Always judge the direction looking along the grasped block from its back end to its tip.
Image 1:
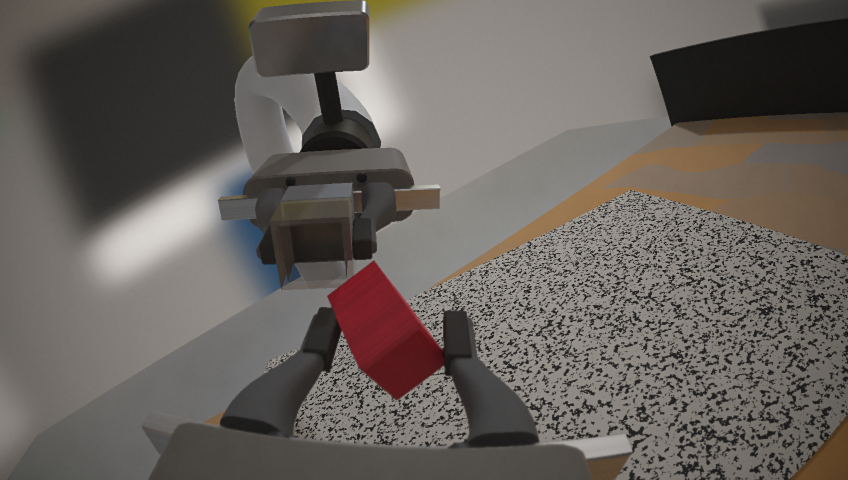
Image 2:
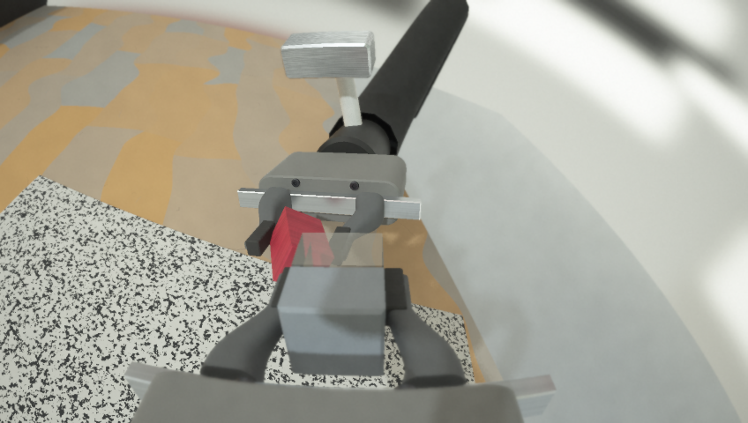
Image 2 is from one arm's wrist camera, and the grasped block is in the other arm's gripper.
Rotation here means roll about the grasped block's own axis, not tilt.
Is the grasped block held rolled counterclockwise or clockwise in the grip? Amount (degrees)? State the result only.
counterclockwise, 30 degrees

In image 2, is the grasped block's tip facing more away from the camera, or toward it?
toward
